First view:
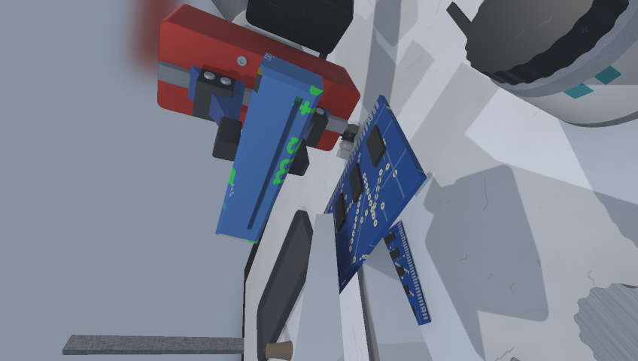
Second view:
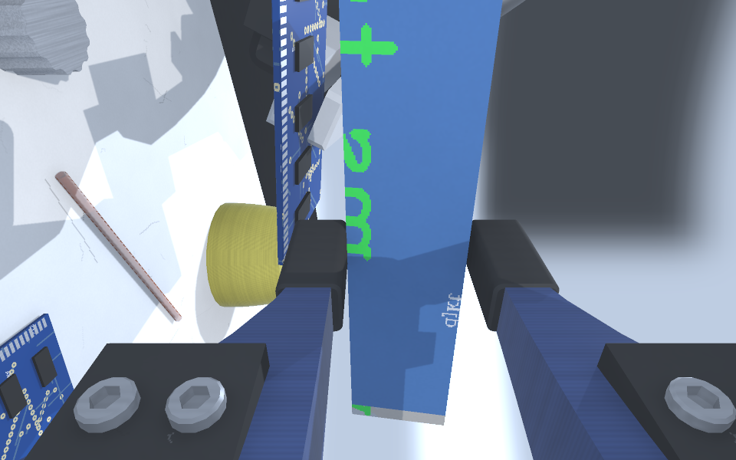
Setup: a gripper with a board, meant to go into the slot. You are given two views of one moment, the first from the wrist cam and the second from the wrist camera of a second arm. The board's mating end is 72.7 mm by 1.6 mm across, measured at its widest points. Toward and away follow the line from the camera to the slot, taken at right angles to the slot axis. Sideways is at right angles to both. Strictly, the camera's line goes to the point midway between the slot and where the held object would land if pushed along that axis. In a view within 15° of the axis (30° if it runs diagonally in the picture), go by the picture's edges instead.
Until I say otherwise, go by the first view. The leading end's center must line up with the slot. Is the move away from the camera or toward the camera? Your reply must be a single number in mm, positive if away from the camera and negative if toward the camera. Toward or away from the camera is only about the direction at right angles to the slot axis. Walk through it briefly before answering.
The first view: leading end at (340,181), slot at (269,177)
The second view: leading end at (277,130), slot at (391,206)
Let g be the gap along the axis, d the offset away from the first view's camera, and s the offset to the right in the first view
s ≈ 28.7 mm
In the first view it looks -3.9 mm out along the axis: 0.65 g + 0.75 d - 0.15 s = -3.9
In the second view it looks 10.9 mm out along the axis: 0.47 g - 0.87 d + 0.14 s = 10.9
Solving: g = 6.0 mm, d = -4.7 mm
=> +4.7

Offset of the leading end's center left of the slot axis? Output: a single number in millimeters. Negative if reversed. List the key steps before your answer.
Leading end at (340,181), slot at (269,177)
Gap along the axis ≈ 6.1 mm
Pushed straight in, it lands at (339,171)
Its miss has a component of 69.5 px right
Scale that way ≈ 2.42 px/mm
Offset = 69.5 / 2.42 = 28.7 mm
=> -28.7

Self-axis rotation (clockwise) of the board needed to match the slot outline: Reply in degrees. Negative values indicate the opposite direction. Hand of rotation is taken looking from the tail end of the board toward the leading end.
+5

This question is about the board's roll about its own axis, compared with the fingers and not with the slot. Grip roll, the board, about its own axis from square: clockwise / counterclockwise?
clockwise
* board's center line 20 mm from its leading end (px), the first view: (345,219)
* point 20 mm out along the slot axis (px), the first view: (262,212)
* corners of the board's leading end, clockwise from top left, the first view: (377,98), (382,100), (316,235), (312,234)
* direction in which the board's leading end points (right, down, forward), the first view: [-0.01, -0.64, 0.77]
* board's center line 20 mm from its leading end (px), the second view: (303,106)
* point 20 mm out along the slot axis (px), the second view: (399,170)
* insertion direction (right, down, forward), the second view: [-0.14, 0.50, -0.85]
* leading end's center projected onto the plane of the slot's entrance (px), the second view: (268,139)
